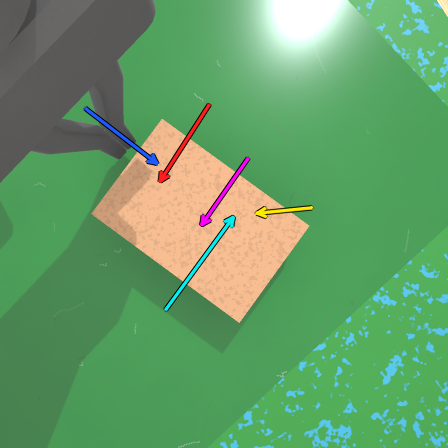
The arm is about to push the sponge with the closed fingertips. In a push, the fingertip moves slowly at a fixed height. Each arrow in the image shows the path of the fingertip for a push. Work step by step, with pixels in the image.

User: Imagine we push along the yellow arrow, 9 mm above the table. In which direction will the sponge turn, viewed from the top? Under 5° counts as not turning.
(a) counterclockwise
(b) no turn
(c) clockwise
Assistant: Center of mass: (202, 220)
Path: (311, 207) to (257, 213)
Looking along the push, its line passes 2 mm right of the center of mass.
The fingertip meets that side 48° from head-on, so it slides along it, and the force ends up left of the center of mass.
That turns it clockwise.
Answer: c
